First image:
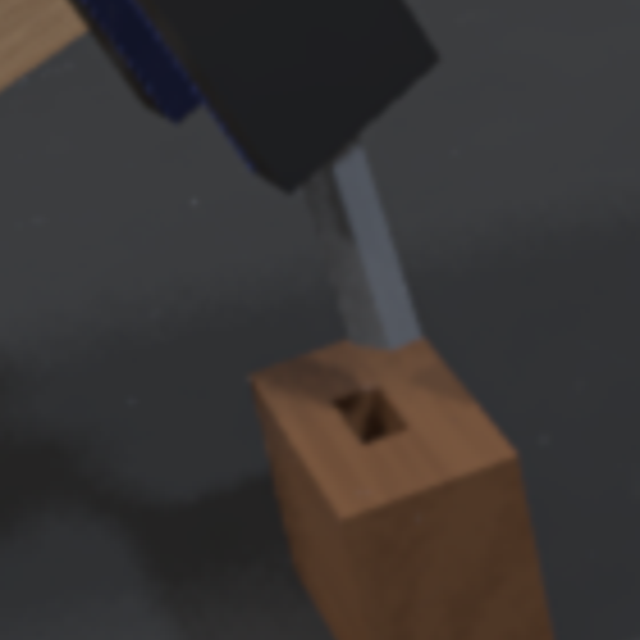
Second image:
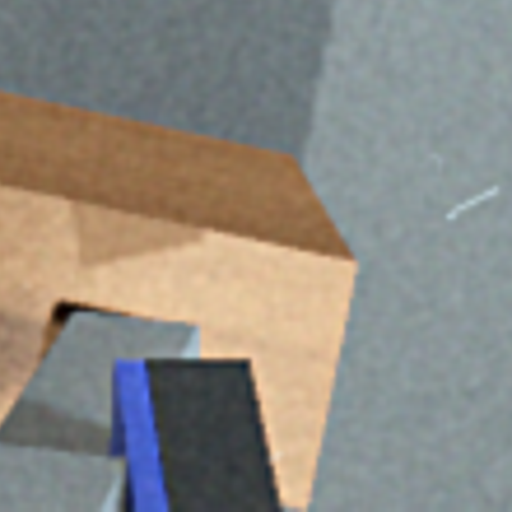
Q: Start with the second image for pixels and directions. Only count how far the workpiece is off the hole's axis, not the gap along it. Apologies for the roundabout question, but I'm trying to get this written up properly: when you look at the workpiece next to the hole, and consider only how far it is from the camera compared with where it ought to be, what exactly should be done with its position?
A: Move it farther from the camera
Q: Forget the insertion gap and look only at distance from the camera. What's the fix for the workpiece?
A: Move it away from the camera.
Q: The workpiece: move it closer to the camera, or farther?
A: Farther
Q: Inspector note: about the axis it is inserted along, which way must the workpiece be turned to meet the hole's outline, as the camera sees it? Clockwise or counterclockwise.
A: clockwise
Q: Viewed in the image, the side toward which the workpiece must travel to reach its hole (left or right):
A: Left
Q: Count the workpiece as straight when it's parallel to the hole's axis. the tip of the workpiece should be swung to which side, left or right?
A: left
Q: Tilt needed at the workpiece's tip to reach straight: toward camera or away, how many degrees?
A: Toward, 7°
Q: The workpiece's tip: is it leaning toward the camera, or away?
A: away
